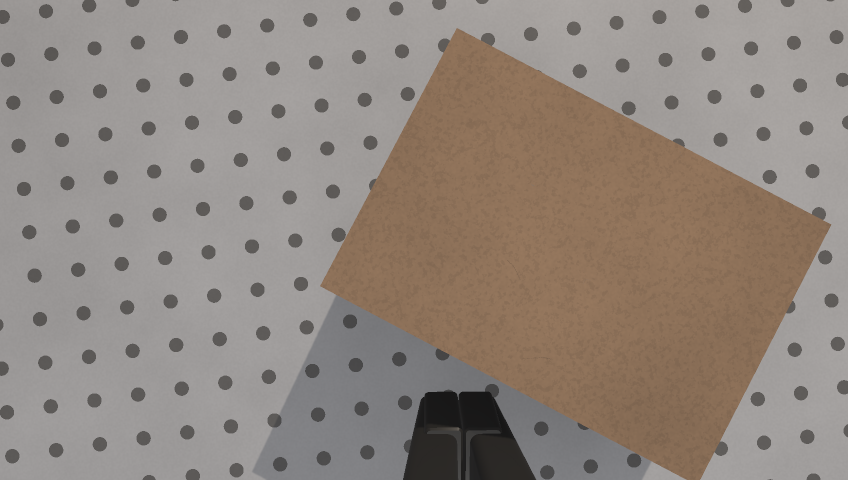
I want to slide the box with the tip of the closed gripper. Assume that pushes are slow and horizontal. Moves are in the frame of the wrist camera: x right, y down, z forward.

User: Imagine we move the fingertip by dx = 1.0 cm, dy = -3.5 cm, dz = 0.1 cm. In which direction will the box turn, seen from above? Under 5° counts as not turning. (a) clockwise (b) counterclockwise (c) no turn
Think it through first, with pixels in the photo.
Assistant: The push goes from [457, 423] to [490, 302].
In the photo, it goes mostly up.
The center of mass is at [555, 254]. Projected to the push's height, it's at [544, 253].
The push's line passes left of the center of mass.
Pushing up, left of the center of mass, turns it clockwise.
Answer: a

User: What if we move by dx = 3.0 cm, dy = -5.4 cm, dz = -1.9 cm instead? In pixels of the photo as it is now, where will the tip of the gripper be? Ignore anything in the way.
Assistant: [580, 238]
